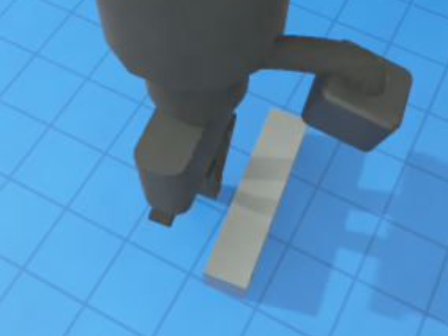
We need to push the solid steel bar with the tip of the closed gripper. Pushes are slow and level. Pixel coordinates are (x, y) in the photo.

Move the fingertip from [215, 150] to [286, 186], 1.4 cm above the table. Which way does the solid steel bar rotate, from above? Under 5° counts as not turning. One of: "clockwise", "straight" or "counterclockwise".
clockwise
